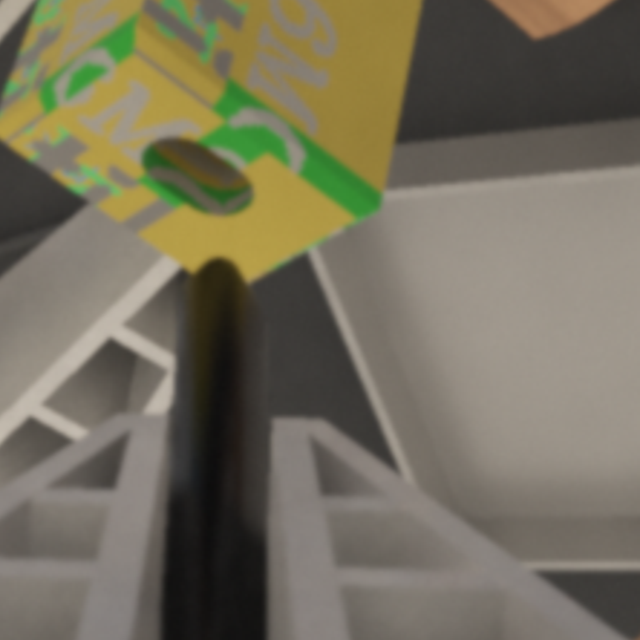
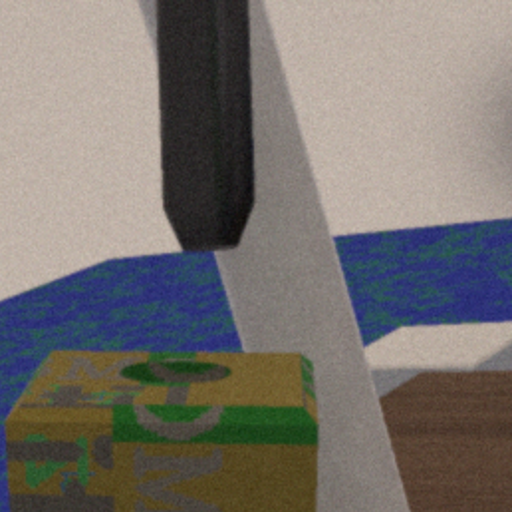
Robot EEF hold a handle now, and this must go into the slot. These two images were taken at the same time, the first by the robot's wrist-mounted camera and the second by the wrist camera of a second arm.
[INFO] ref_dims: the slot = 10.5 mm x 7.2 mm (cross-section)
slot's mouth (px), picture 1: [197, 177]
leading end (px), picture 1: [224, 283]
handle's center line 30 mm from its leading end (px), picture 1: [216, 551]
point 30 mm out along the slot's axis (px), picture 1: [113, 479]
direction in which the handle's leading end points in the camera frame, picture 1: [0.01, -0.57, 0.82]
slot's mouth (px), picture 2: [175, 371]
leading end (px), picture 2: [210, 248]
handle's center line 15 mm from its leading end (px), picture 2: [204, 86]
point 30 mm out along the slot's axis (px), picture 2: [172, 34]
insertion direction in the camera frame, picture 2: [0.01, 0.94, 0.33]
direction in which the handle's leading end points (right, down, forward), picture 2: [0.03, 1.00, 0.01]
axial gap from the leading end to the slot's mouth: 10.9 mm
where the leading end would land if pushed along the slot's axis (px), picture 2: [210, 362]
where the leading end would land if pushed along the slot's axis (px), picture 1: [250, 181]
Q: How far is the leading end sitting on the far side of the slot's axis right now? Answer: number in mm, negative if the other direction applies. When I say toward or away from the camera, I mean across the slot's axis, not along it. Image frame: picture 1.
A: -1.3
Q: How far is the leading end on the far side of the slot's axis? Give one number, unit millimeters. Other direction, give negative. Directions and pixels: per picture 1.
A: -1.3
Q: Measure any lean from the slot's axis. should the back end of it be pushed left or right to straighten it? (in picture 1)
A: left
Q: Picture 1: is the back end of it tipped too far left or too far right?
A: right
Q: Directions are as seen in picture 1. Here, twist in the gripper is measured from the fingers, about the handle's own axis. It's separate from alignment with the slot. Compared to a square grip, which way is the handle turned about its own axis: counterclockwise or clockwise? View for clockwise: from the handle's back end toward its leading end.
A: counterclockwise
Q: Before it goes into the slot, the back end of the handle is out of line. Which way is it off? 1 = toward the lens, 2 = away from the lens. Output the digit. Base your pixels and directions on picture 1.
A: 1
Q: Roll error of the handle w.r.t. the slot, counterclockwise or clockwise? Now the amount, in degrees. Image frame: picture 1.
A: clockwise, 22.6 degrees
